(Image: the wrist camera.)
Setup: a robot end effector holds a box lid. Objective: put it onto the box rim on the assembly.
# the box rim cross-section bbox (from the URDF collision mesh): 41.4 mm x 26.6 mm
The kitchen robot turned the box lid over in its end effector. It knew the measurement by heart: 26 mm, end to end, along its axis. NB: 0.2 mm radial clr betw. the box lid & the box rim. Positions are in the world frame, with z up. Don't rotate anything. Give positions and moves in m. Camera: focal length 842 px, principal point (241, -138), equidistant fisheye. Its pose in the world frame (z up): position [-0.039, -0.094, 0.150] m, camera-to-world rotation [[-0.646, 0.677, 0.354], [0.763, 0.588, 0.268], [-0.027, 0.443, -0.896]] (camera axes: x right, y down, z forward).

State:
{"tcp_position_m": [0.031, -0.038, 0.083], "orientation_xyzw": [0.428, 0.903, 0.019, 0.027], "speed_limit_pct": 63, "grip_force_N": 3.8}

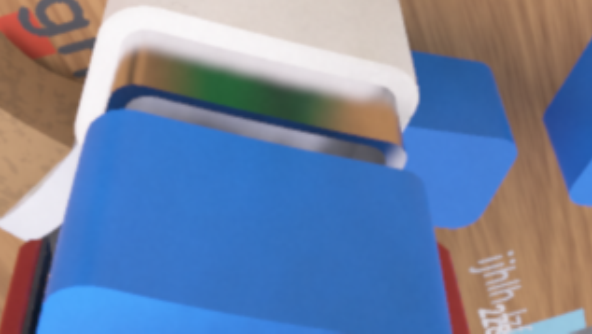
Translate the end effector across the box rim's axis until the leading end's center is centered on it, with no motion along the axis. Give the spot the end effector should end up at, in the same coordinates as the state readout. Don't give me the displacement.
[0.031, -0.038, 0.083]
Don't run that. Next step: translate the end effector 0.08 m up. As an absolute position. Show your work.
Now at [0.031, -0.038, 0.083]
Move by [0.000, 0.000, 0.080]
x: 0.031 + 0.000 = 0.031
y: -0.038 + 0.000 = -0.038
z: 0.083 + 0.080 = 0.163
Answer: [0.031, -0.038, 0.163]
